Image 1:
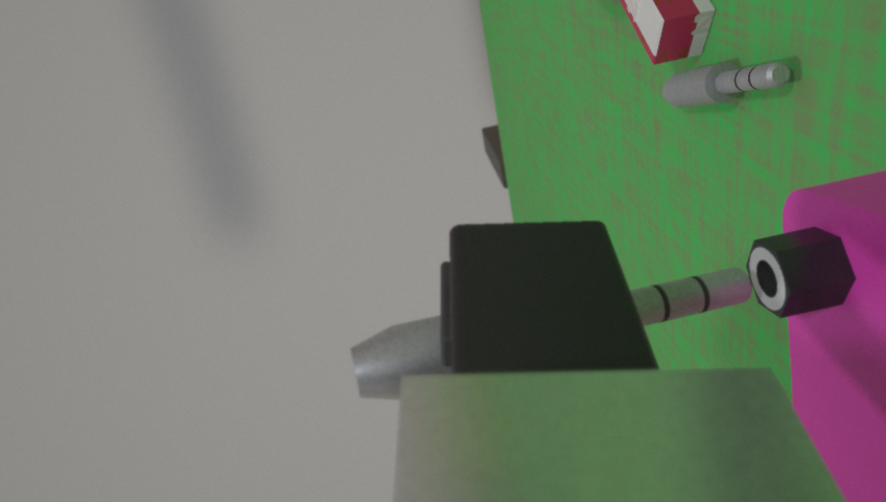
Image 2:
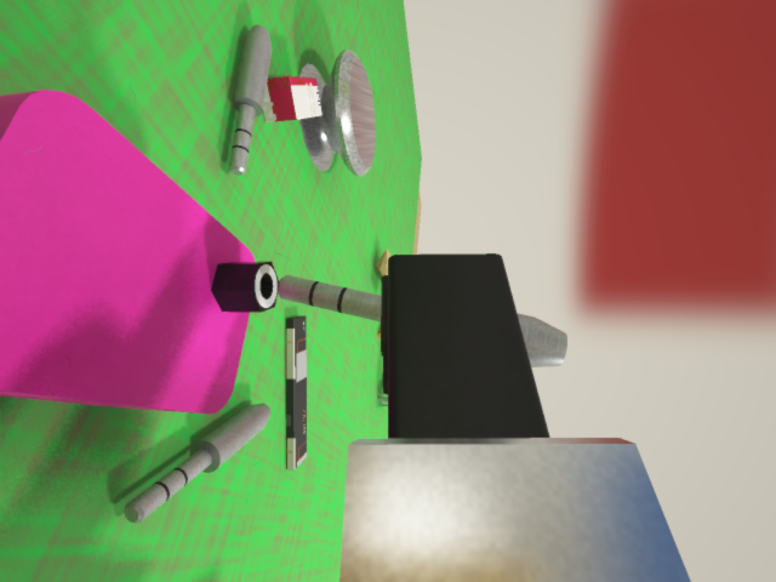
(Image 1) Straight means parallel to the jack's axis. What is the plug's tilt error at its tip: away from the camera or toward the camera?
The tip is off by 12° away from the camera.
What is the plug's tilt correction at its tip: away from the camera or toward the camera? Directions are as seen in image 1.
The tip needs 12° toward the camera.
